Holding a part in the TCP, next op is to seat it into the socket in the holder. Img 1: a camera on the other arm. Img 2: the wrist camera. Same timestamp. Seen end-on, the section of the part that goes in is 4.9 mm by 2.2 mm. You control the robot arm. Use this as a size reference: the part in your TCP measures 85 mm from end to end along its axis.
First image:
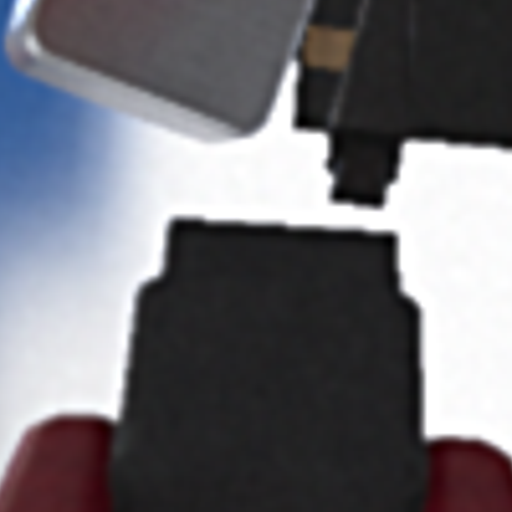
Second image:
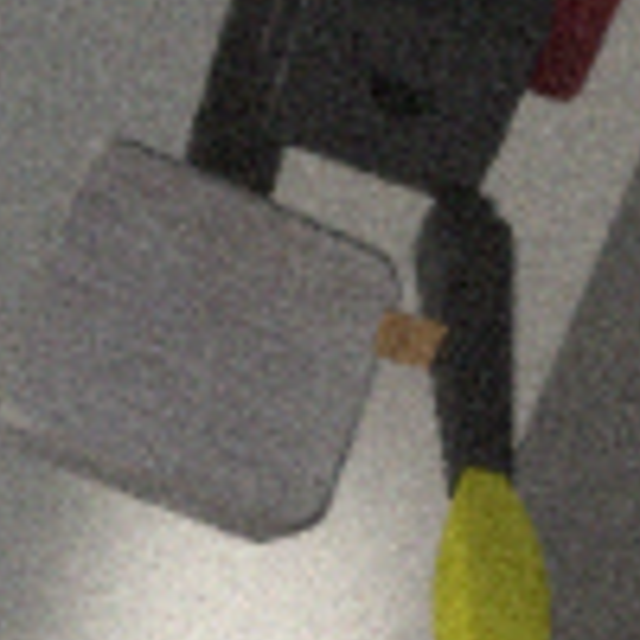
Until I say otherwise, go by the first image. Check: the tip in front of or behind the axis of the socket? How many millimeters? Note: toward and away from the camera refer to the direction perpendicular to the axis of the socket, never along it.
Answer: 0.3 mm behind

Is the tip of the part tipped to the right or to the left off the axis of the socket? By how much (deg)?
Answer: 6° left
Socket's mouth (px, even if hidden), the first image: (281, 291)
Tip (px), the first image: (356, 199)
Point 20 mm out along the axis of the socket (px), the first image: (291, 116)
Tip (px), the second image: (459, 199)
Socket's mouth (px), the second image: (397, 98)
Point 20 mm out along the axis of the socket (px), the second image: (378, 247)
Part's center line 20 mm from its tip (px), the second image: (472, 370)
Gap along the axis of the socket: 10.7 mm
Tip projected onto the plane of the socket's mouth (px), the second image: (466, 122)
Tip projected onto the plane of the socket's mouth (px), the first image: (355, 297)
